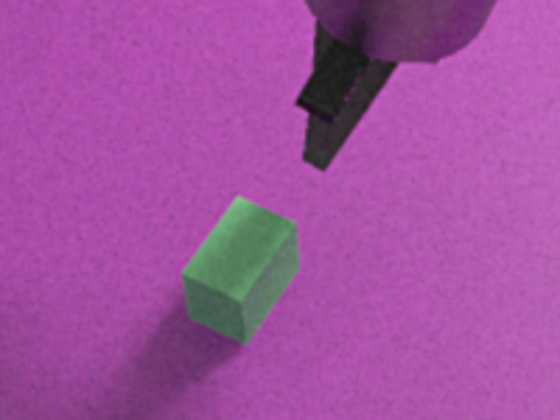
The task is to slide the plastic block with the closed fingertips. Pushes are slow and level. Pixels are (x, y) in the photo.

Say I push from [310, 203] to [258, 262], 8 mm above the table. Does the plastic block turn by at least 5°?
No
